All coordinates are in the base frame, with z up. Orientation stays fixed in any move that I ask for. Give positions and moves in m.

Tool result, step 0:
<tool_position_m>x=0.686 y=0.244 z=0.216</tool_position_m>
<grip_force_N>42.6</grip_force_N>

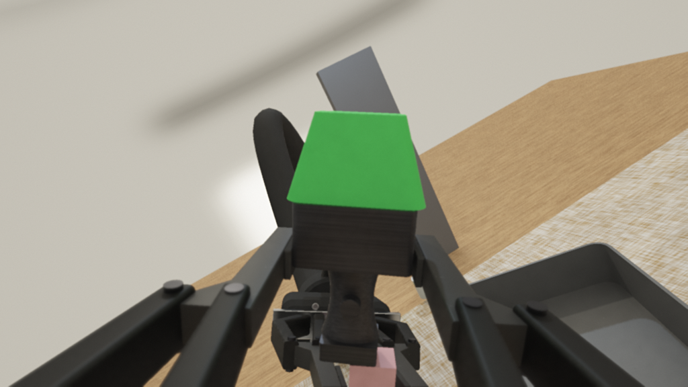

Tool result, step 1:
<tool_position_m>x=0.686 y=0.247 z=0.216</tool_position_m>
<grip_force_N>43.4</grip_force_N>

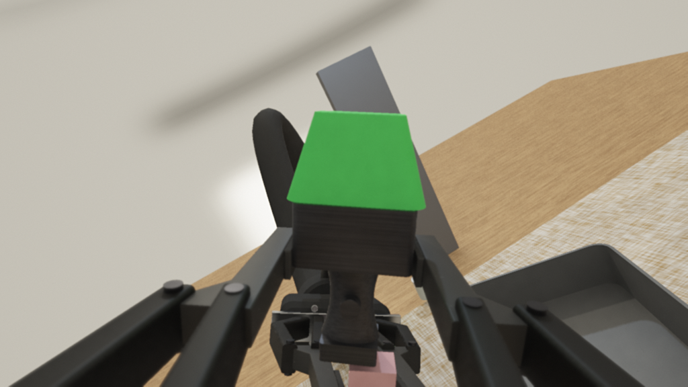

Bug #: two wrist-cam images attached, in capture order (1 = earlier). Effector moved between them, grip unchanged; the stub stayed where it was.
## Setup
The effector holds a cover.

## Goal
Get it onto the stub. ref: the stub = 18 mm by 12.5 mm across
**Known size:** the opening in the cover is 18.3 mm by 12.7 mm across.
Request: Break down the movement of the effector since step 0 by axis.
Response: x=0.000 y=0.003 z=0.000

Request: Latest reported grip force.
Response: 43.4 N

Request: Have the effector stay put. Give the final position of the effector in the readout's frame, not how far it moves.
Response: x=0.686 y=0.247 z=0.216
